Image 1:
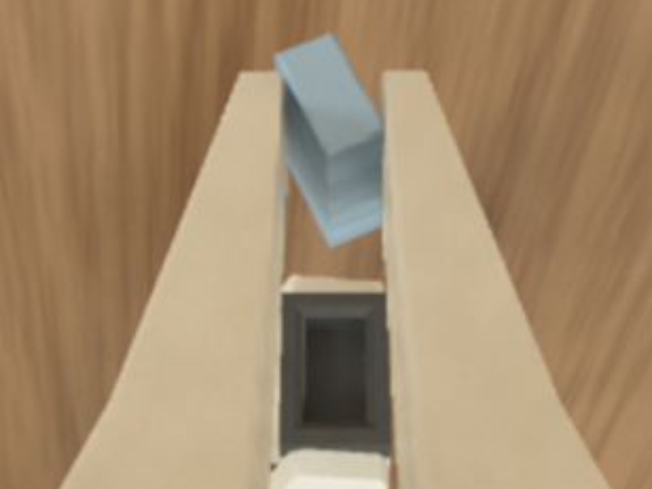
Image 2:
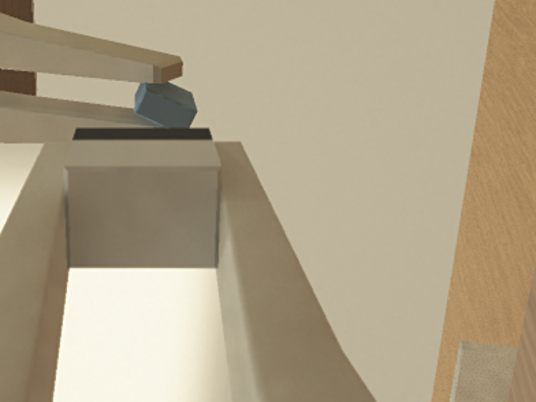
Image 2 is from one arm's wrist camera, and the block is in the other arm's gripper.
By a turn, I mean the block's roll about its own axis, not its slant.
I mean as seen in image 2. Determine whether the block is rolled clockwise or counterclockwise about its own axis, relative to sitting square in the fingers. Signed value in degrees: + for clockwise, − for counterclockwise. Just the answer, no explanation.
25

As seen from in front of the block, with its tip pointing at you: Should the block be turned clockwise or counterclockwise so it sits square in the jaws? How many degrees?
25° counterclockwise
